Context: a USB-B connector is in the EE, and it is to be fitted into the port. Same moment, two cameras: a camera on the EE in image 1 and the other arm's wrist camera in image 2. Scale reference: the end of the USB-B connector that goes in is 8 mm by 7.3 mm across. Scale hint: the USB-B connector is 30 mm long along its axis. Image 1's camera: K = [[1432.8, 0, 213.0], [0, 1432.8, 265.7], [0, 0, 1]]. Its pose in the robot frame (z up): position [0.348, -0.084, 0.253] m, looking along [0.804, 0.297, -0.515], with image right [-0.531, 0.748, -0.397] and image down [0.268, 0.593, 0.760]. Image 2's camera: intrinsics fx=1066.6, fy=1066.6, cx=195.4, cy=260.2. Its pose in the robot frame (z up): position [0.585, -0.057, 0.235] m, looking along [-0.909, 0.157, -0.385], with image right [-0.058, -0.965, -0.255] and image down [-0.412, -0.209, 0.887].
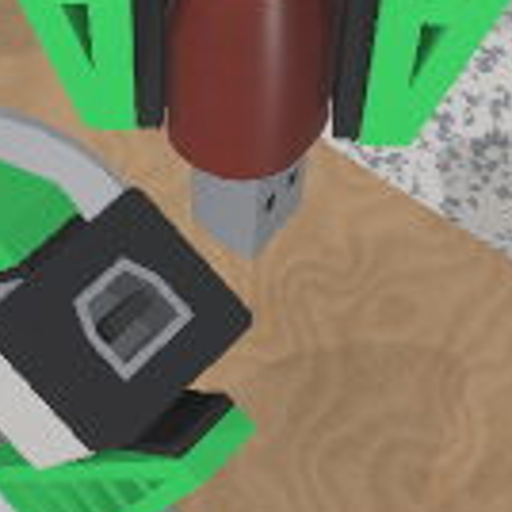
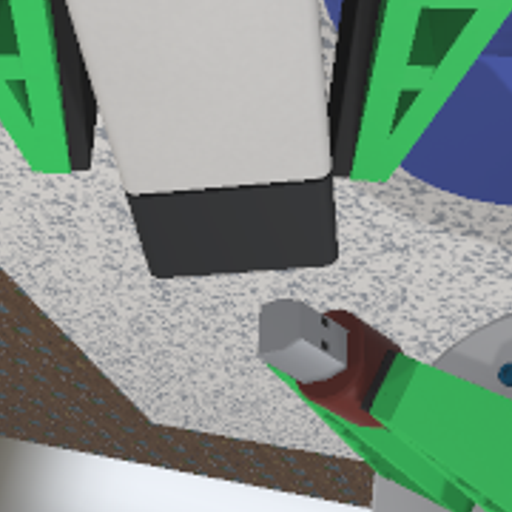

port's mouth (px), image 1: (129, 313)
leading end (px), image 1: (242, 215)
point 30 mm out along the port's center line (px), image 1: (215, 259)
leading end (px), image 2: (279, 324)
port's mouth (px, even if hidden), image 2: (242, 198)
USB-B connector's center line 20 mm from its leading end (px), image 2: (356, 371)
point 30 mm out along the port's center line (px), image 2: (270, 347)
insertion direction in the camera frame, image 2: [-0.16, -0.62, -0.77]
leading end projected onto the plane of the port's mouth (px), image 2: (253, 169)
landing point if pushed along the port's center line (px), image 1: (149, 278)
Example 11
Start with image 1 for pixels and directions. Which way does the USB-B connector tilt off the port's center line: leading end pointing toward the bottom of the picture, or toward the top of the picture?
down
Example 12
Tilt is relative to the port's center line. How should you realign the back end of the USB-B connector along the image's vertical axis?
Tilt it down
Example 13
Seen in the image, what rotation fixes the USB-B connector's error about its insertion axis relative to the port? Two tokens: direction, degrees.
clockwise 7
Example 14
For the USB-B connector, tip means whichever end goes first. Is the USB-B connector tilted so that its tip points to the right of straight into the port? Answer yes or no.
yes
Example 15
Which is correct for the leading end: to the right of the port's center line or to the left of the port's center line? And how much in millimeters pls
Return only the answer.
right, 2.2 mm
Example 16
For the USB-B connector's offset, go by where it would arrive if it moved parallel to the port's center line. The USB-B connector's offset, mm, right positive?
2.2 mm
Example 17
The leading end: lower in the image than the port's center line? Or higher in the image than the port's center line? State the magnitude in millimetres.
higher, 3.9 mm
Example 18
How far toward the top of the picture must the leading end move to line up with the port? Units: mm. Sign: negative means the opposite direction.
-3.9
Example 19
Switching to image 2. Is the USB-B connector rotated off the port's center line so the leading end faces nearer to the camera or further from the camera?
nearer
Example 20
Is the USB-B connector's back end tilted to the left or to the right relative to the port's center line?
right
